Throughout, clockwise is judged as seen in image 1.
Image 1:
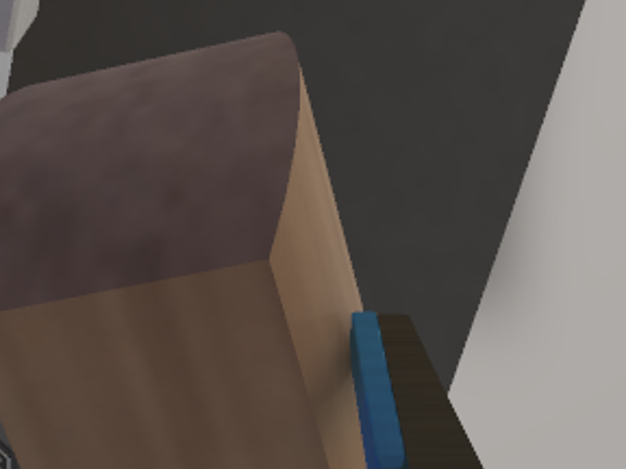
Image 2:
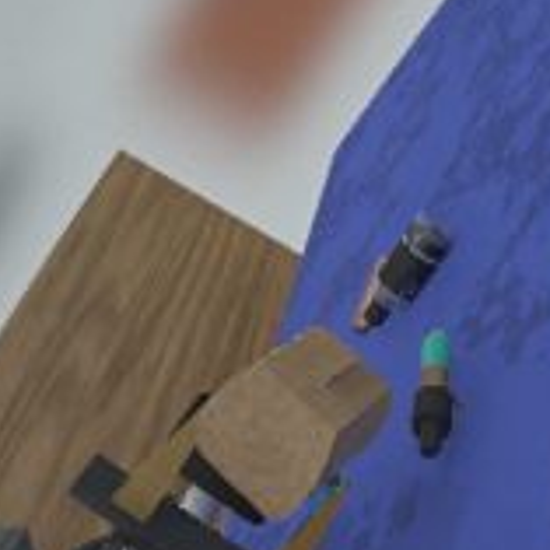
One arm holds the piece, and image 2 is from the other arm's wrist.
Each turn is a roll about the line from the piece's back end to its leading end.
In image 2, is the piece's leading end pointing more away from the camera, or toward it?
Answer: toward

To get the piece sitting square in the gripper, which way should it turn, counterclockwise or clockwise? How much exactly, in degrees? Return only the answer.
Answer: 14.0° clockwise
